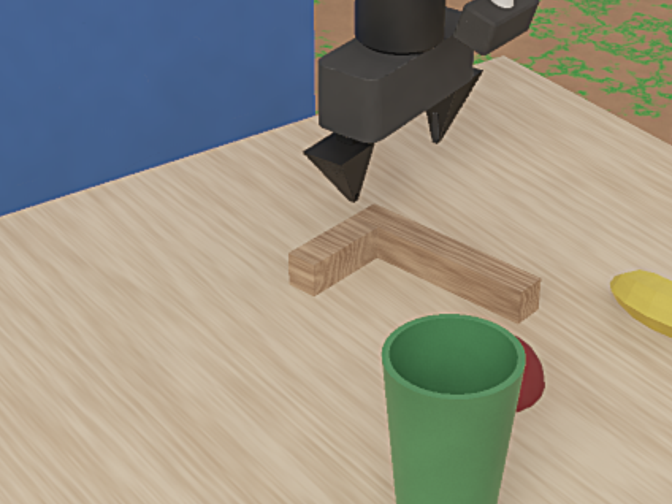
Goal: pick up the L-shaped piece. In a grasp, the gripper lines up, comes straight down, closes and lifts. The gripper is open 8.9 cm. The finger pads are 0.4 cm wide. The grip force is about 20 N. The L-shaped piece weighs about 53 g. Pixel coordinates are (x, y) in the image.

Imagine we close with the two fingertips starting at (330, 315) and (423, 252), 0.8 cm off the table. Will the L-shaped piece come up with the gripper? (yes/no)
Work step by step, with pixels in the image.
Way in: a finger hits the L-shaped piece at (421, 232).
Answer: no
